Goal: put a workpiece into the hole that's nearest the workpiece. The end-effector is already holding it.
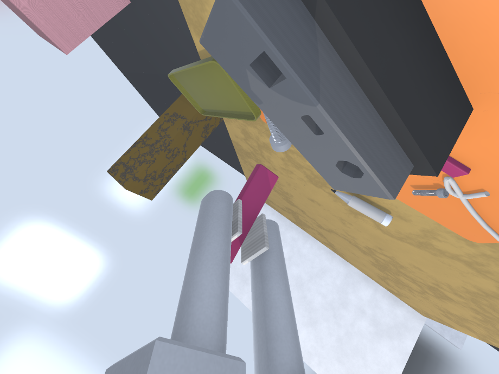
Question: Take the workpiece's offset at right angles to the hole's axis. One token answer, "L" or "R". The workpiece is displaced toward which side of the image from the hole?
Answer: L

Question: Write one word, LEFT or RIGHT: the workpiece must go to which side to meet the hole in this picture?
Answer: RIGHT

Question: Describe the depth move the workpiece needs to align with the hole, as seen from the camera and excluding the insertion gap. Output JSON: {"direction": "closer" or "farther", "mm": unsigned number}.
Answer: {"direction": "closer", "mm": 9}

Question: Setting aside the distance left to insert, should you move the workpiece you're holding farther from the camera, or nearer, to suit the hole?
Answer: Nearer

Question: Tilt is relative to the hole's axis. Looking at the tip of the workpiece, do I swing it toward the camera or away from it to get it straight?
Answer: Away

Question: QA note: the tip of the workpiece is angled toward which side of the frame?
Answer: Left

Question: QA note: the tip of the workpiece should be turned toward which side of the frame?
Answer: Right
